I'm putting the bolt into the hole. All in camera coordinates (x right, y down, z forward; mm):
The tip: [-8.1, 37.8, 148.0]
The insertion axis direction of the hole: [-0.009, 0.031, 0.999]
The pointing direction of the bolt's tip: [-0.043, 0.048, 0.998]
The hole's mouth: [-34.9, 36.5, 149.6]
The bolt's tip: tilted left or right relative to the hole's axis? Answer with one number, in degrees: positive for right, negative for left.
-1.9
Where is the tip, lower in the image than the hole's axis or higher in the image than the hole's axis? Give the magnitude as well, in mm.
1.4 mm lower
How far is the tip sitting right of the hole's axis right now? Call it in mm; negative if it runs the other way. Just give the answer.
26.8
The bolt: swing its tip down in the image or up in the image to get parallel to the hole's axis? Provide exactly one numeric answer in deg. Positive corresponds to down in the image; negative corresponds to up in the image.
-1.0
